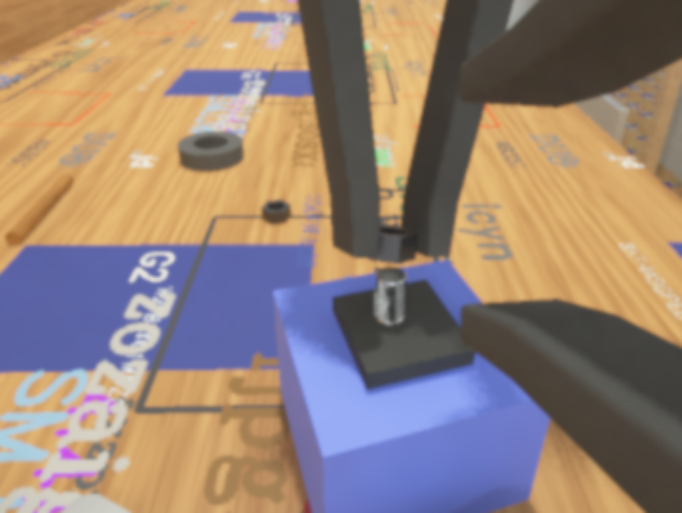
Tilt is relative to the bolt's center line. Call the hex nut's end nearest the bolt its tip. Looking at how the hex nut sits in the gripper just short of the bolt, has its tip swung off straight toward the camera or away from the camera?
Its tip has swung 19.5° toward the camera.
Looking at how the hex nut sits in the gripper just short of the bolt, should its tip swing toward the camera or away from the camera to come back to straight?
Its tip should swing 19.5° away from the camera.
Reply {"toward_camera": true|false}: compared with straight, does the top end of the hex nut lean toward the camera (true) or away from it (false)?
{"toward_camera": false}
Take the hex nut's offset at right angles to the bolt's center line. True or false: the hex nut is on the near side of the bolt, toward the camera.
False
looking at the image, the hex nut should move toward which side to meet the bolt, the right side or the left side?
the right side
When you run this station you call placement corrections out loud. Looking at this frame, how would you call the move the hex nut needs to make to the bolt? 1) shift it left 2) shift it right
2
